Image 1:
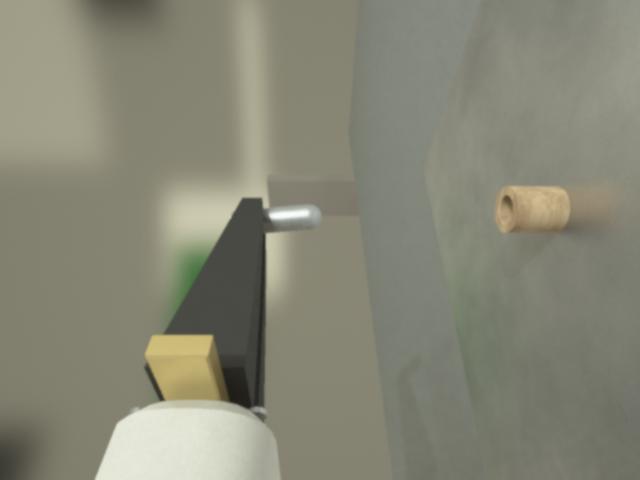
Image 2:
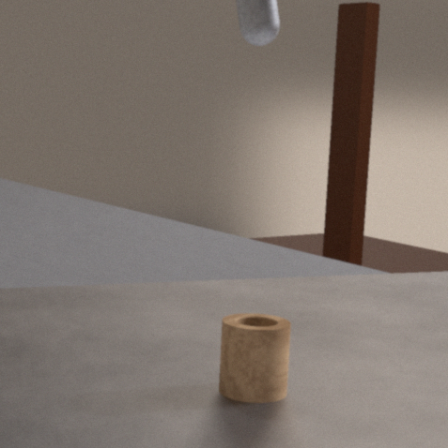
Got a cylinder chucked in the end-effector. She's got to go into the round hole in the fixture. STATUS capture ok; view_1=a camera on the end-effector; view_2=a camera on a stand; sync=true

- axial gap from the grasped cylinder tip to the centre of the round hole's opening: 87.2 mm
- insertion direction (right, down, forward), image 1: [1.00, 0.01, 0.02]
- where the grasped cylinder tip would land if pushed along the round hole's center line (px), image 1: [502, 217]
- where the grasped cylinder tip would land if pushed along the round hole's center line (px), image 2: [247, 323]
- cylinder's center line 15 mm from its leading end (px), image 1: [290, 218]
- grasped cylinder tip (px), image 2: [262, 45]

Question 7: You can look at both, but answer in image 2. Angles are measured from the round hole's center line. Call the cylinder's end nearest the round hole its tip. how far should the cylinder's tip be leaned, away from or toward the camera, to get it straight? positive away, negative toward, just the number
-4°

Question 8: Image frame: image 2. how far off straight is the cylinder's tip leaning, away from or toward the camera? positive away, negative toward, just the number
+4°
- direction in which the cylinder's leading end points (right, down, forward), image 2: [0.15, 0.97, 0.19]
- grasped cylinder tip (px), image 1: [321, 215]

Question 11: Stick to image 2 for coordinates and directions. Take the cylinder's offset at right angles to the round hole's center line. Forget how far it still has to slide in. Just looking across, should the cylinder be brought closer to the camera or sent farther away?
farther away

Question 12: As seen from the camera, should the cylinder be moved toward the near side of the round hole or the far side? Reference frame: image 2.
far
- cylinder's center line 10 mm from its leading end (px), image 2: [257, 12]

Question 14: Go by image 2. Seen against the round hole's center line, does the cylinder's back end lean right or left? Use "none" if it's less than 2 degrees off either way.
left

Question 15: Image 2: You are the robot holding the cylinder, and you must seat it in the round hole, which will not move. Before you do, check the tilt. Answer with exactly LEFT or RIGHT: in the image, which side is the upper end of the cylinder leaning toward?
LEFT
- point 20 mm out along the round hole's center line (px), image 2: [259, 260]
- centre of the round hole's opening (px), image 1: [505, 209]
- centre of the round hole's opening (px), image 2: [256, 321]

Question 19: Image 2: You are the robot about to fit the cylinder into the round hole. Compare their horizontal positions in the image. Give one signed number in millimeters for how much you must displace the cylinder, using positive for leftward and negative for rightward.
-2.9 mm

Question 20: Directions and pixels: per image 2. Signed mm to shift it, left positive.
-2.9 mm
